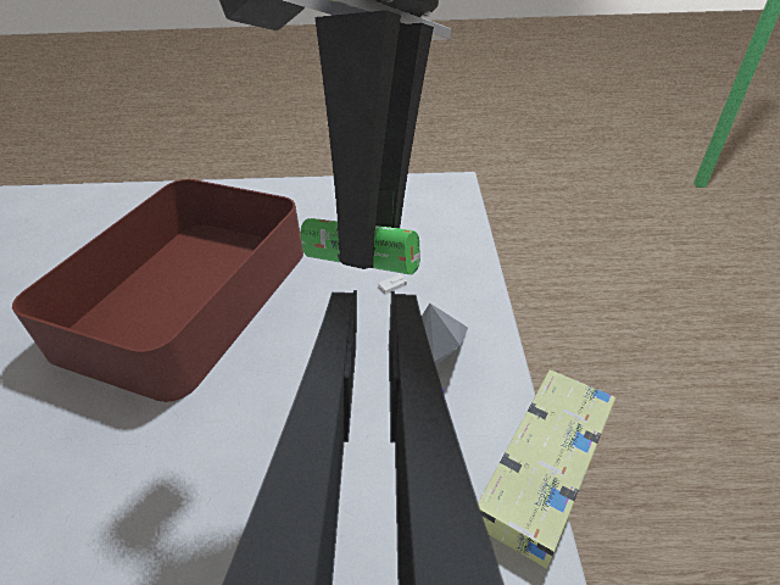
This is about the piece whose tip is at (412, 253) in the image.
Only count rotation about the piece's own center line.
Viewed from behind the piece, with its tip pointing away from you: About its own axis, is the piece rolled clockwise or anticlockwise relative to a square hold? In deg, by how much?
clockwise, 8°

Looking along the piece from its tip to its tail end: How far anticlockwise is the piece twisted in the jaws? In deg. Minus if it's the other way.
8
